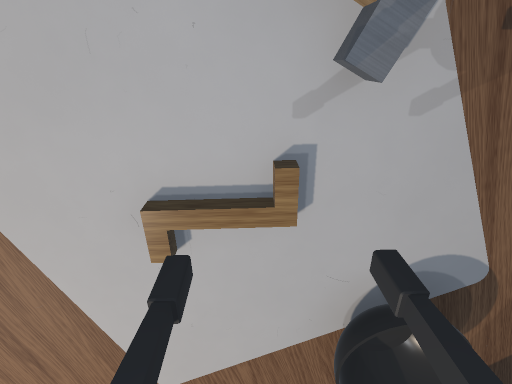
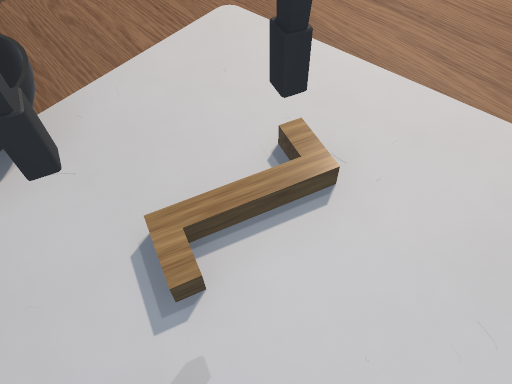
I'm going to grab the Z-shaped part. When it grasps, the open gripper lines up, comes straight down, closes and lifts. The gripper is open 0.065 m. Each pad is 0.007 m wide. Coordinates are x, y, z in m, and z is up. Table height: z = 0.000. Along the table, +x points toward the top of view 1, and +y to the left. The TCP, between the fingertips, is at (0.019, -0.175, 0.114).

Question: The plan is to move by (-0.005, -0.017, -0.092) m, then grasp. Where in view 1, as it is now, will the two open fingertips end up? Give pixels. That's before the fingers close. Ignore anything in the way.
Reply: (243, 179) and (340, 177)

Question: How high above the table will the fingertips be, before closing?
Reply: 0.022 m

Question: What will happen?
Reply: The fingers miss it, and close on air.

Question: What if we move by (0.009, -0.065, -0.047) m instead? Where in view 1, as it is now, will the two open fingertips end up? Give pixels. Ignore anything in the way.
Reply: (336, 188) and (463, 185)

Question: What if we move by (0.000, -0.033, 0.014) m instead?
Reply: (289, 294) and (491, 288)

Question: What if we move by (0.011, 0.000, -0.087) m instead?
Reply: (215, 160) and (319, 158)

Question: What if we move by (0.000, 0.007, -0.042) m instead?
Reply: (193, 210) and (324, 207)

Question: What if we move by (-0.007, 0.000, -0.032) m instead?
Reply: (205, 233) and (342, 229)

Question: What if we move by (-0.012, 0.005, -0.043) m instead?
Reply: (200, 228) and (325, 225)

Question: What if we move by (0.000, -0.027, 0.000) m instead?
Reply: (266, 264) and (443, 259)
